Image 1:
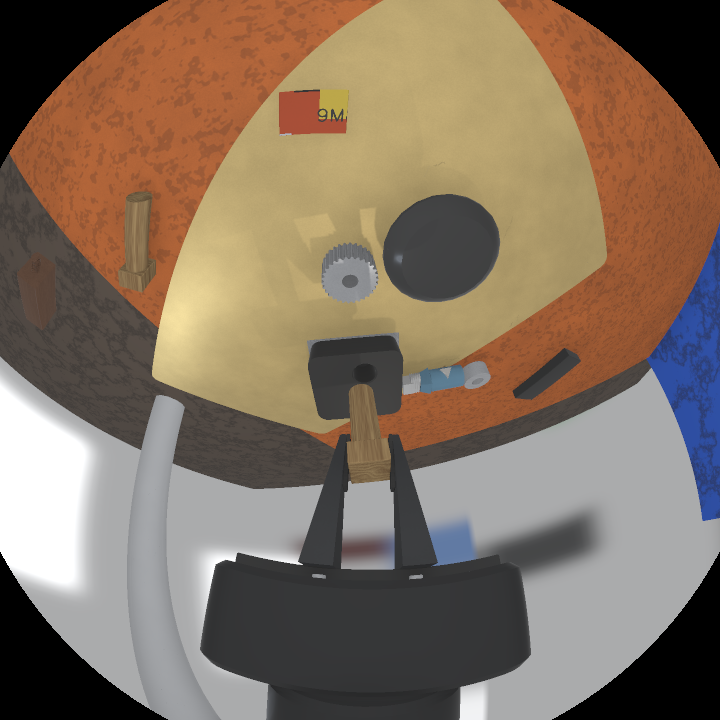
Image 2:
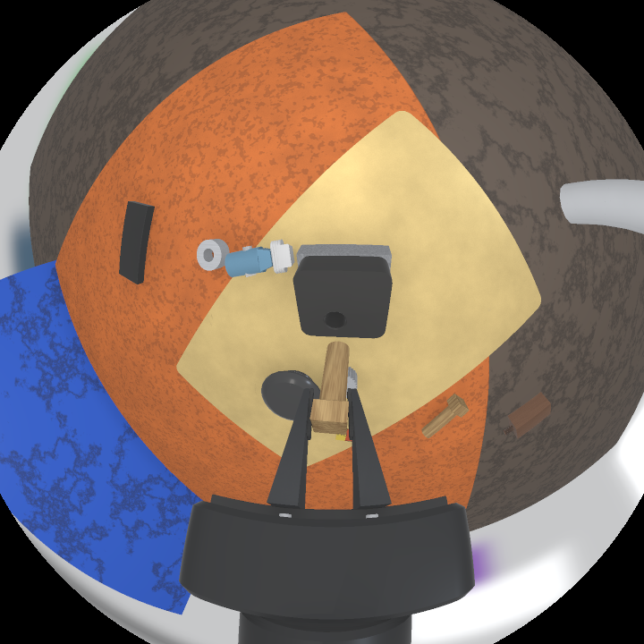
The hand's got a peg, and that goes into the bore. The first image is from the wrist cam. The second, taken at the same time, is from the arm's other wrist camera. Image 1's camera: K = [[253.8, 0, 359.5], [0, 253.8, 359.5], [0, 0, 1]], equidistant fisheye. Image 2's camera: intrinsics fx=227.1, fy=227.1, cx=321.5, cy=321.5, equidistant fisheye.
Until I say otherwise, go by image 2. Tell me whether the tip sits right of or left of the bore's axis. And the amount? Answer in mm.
right, 5.1 mm
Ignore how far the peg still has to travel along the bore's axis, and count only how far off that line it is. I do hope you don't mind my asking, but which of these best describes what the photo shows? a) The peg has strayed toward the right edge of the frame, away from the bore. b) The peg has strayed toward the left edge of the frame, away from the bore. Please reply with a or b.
a
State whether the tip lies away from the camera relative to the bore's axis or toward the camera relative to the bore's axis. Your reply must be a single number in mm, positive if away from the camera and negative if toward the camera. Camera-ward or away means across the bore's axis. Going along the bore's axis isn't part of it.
3.0
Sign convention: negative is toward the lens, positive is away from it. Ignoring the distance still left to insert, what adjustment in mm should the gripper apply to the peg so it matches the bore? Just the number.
-3.0
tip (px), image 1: (361, 393)
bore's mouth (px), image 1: (364, 373)
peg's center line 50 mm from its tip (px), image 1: (367, 452)
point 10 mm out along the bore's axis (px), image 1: (365, 381)
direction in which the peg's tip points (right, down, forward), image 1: [-0.07, -0.53, 0.84]
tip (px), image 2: (338, 348)
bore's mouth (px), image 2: (335, 320)
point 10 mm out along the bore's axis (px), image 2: (333, 329)
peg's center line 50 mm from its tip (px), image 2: (331, 409)
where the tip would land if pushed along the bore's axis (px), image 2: (340, 324)
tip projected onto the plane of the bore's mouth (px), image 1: (358, 370)
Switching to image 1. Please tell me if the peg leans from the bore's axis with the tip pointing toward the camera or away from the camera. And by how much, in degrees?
0°
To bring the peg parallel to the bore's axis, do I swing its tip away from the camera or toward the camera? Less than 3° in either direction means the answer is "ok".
ok
